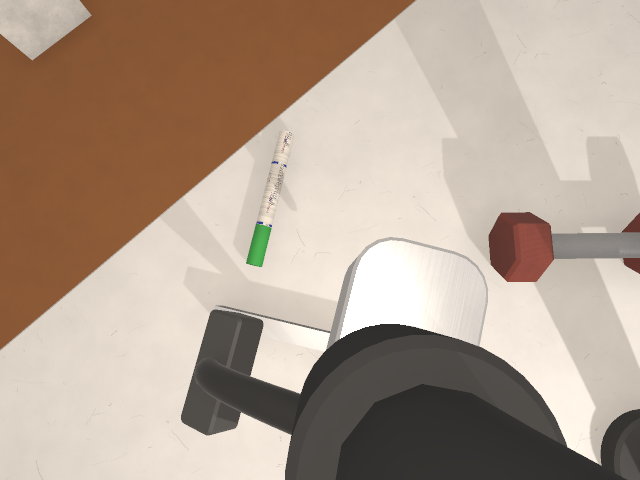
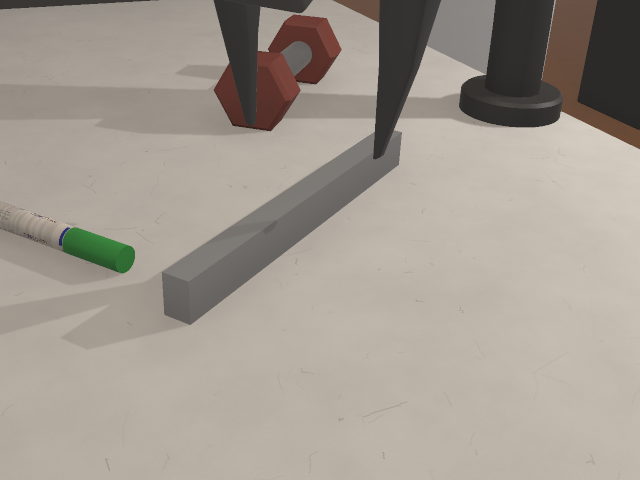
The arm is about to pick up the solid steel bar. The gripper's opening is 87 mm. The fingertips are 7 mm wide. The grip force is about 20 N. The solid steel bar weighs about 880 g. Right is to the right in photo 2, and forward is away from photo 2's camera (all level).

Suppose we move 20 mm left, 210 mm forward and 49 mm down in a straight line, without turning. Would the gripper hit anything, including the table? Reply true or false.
true
